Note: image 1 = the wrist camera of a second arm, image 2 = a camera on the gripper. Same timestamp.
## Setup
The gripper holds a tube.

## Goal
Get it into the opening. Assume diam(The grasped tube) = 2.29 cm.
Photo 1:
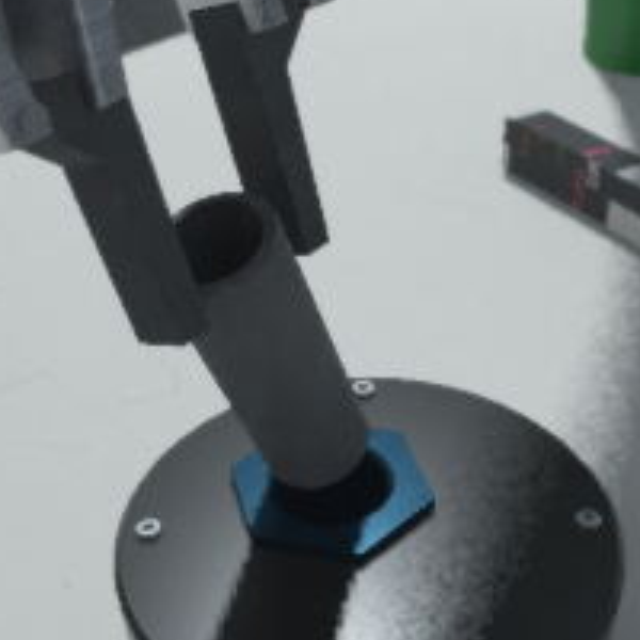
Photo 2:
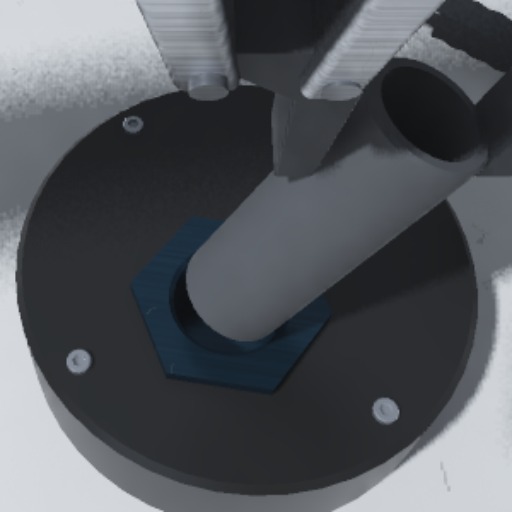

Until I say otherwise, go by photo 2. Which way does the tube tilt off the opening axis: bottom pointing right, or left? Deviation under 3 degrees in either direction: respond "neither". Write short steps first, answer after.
Bottom at (235, 289)
50 mm back along its center line: (373, 164)
If it were straight, that would be at (259, 149)
The difference has a component of 117.7 px right
At about 6.15 px/mm, that's 117.7 / 6.15 = 19.1 mm
Its rear end leans asin(19.1 / 50) = 22° that way, so its bottom points left
Answer: left
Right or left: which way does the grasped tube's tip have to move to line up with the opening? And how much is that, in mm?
0.8 mm left
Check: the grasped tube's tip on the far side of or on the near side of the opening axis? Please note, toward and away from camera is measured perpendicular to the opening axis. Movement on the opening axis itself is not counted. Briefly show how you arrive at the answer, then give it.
Photo 2: bottom at (235, 289), opening at (230, 297)
Photo 1: bottom at (315, 439), opening at (330, 481)
Let g be the gap along the axis, d the offset away from photo 2's camera, and s the offset to the right in photo 2
s ≈ 0.8 mm
In photo 2 it looks 1.7 mm out along the axis: 0.45 g + 0.89 d = 1.7
In photo 1 it looks 8.9 mm out along the axis: 0.74 g - 0.5 d - 0.44 s = 8.9
Solving: g = 10.3 mm, d = -3.3 mm
Answer: near side
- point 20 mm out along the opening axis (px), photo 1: (328, 407)
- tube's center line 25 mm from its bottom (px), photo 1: (281, 374)
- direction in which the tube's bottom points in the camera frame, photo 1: [0.19, 0.40, 0.90]
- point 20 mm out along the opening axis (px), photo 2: (237, 253)
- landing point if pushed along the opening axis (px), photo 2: (231, 311)
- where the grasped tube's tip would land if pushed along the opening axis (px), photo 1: (317, 476)
